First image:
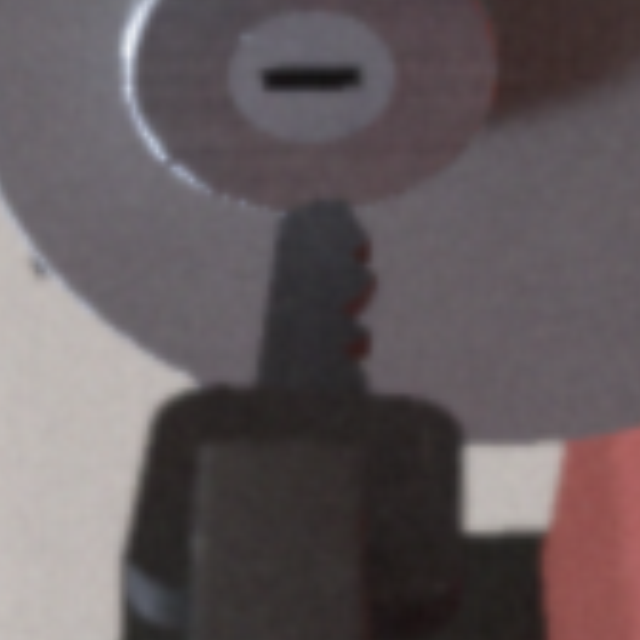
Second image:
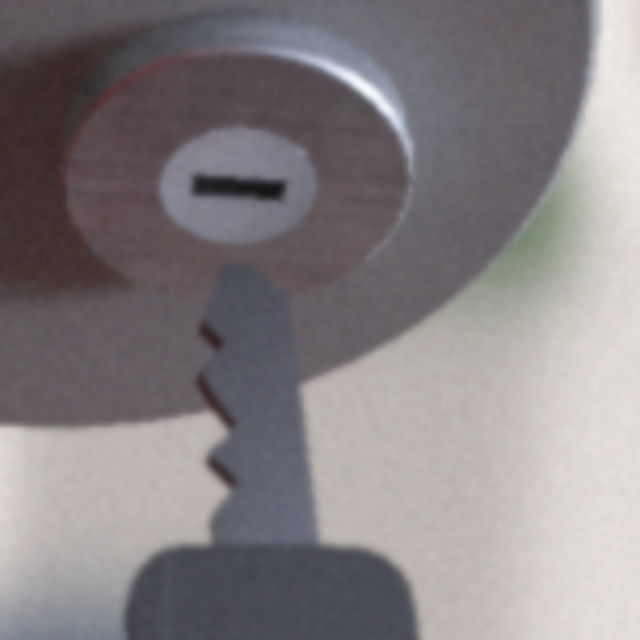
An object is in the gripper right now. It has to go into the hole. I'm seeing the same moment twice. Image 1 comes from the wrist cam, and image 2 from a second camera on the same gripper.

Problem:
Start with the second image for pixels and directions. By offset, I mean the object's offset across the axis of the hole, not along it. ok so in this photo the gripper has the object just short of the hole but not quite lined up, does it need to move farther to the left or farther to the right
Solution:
farther to the right

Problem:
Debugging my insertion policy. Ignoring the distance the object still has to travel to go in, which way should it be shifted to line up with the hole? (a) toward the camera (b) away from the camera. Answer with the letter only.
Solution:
b

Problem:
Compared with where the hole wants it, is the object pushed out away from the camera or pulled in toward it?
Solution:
Pulled in

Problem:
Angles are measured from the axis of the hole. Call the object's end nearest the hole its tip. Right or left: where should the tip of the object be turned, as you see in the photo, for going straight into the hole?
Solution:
right

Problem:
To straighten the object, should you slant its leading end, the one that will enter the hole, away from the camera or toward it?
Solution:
away

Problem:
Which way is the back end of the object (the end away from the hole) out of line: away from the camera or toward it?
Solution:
Away from the camera

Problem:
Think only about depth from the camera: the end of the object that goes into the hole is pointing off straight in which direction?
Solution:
Toward the camera
